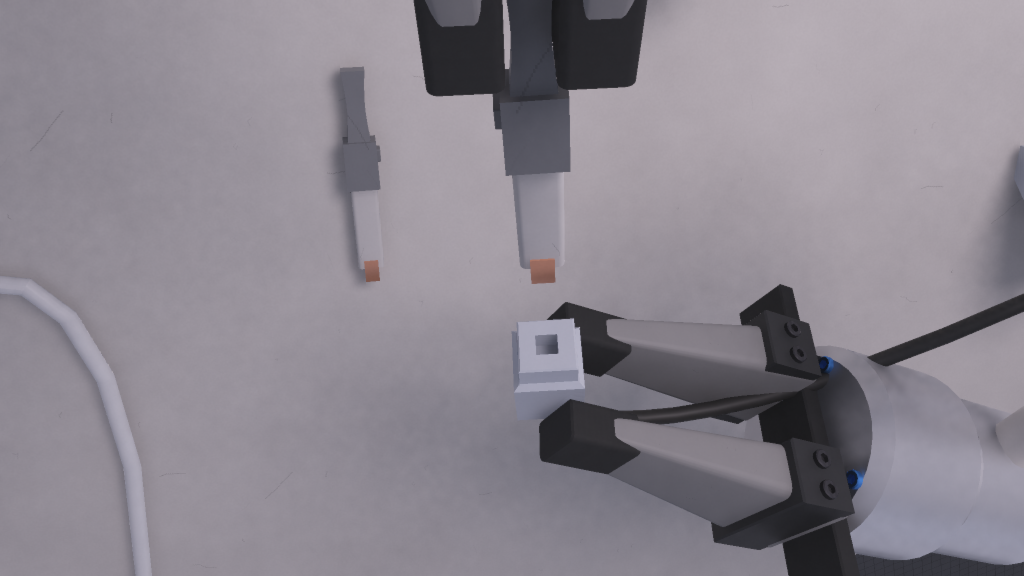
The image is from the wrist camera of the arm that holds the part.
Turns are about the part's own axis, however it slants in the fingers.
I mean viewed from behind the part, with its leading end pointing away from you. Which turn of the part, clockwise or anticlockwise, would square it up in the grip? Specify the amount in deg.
anticlockwise, 1°
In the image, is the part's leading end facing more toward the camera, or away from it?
away
